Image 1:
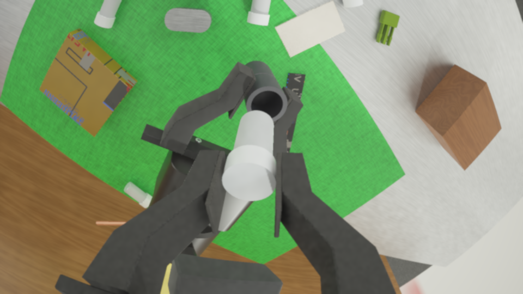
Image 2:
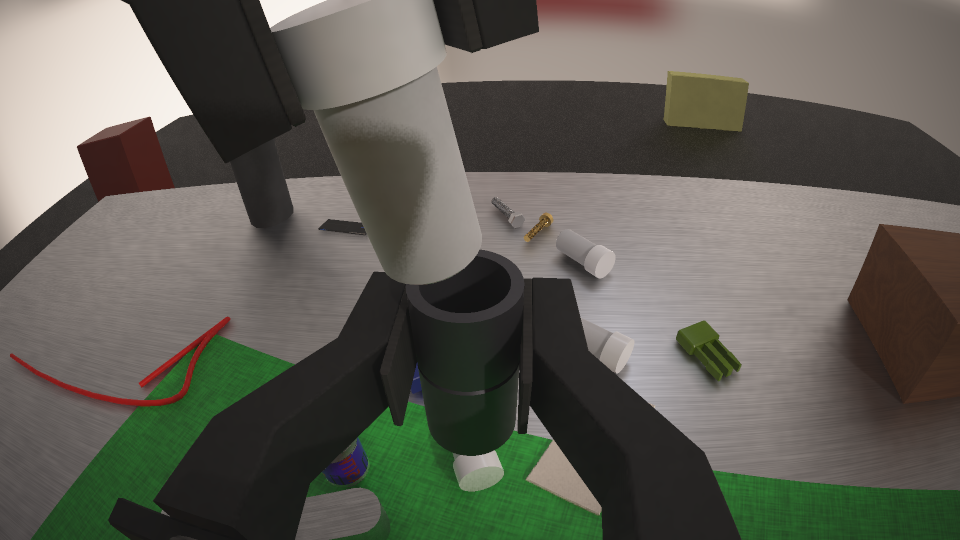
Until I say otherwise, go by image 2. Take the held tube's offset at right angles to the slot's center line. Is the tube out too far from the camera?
No
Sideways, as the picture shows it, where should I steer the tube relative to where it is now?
Further right
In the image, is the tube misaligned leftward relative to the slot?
Yes
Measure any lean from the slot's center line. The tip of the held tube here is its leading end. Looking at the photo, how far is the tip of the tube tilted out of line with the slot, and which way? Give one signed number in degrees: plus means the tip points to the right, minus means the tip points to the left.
11°
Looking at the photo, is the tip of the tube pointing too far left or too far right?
It's pointing too far right.
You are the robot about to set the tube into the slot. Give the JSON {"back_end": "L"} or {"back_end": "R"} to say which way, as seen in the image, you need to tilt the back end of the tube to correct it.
{"back_end": "R"}
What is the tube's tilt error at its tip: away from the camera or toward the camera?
The tip is off by 5° away from the camera.
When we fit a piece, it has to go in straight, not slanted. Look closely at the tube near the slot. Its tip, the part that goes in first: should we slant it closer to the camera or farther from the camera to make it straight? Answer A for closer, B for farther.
A
